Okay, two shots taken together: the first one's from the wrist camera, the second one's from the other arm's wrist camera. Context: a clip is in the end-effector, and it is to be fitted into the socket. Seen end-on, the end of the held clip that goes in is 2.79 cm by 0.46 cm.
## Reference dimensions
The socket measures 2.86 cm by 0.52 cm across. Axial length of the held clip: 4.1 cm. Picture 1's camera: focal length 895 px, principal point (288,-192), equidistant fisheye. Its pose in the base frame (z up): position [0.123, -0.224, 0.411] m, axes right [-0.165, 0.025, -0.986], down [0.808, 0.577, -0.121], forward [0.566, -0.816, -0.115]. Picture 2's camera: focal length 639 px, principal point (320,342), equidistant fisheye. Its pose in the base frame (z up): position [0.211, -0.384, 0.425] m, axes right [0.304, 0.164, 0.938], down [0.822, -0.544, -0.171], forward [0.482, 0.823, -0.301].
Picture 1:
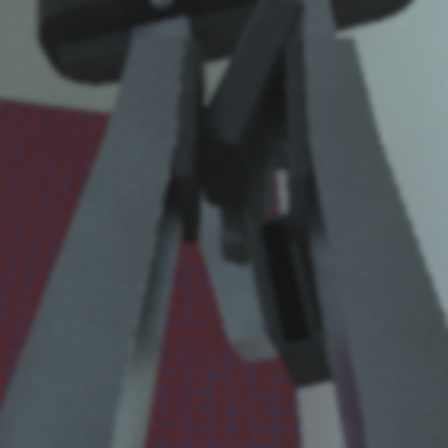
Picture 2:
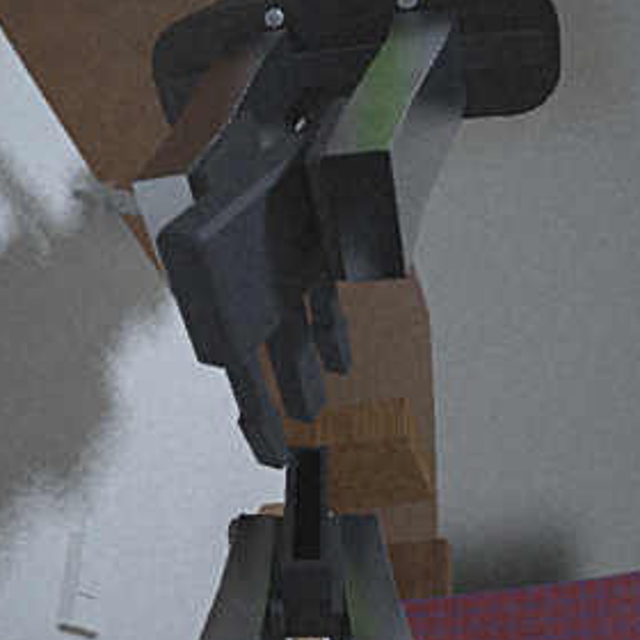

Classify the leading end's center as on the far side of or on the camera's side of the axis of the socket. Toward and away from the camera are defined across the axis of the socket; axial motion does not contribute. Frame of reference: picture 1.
Far side
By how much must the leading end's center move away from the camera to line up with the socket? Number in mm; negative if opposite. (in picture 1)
-4
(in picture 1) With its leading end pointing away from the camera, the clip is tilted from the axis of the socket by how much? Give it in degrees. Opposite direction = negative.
-2
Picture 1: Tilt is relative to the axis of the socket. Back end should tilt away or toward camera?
toward
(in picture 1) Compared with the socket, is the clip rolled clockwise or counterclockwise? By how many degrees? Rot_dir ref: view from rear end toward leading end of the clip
Clockwise, 28 deg
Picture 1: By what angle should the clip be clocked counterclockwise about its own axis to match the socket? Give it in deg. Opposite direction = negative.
+28
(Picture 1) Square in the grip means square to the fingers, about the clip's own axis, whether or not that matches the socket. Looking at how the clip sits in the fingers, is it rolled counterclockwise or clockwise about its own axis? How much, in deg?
Clockwise, 18 deg
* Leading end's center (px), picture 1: (257,209)
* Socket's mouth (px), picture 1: (284,280)
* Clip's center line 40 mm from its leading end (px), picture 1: (255,61)
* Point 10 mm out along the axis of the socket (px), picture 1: (276,259)
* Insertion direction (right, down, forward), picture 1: [0.15, 0.81, 0.57]
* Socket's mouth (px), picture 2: (306,500)
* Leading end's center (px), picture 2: (308,411)
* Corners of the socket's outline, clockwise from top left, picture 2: (295,449), (320,449), (320,559), (290,559)
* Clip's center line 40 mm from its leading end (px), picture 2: (248,181)
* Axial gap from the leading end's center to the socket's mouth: 25 mm
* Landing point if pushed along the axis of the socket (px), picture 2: (309,514)
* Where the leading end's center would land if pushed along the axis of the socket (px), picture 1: (278,265)
